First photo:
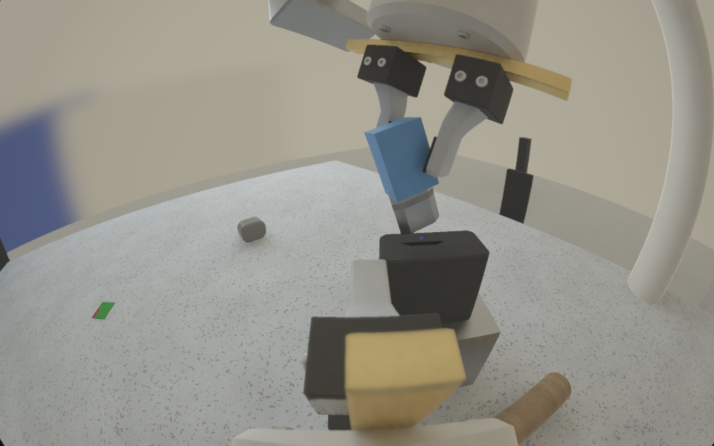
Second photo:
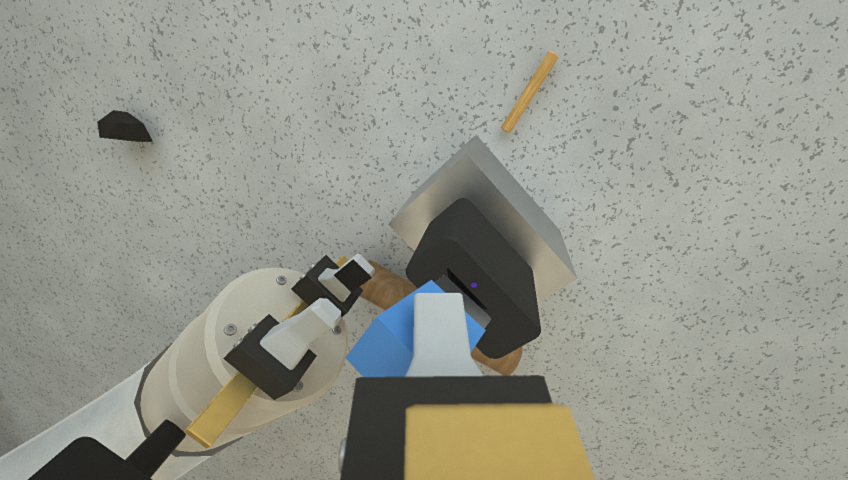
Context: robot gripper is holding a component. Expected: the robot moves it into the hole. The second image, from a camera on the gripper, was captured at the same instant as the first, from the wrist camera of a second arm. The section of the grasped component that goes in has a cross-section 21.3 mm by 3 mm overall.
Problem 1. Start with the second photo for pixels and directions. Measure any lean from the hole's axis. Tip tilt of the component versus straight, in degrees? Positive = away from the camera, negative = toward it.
+11°
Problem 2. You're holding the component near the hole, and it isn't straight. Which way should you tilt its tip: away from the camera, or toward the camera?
toward
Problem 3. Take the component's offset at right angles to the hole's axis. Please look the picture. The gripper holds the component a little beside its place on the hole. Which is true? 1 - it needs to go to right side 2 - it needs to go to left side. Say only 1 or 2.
2
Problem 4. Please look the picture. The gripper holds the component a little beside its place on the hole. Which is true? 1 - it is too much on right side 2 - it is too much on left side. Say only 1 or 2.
1
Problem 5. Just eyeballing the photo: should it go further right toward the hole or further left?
It should go further left.
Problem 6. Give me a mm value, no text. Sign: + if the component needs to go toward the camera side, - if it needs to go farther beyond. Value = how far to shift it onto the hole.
-2.1
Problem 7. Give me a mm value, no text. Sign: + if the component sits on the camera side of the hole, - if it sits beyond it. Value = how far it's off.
2.1
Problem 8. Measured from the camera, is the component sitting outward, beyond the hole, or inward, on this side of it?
Inward
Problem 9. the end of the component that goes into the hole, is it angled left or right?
right
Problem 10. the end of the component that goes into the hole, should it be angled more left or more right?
left
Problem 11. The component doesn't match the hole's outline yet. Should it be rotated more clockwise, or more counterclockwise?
It should be rotated more clockwise.
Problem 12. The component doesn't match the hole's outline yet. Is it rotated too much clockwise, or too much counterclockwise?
It's rotated too much counterclockwise.
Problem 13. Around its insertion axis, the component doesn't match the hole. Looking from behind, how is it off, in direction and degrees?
Counter-clockwise by 13°
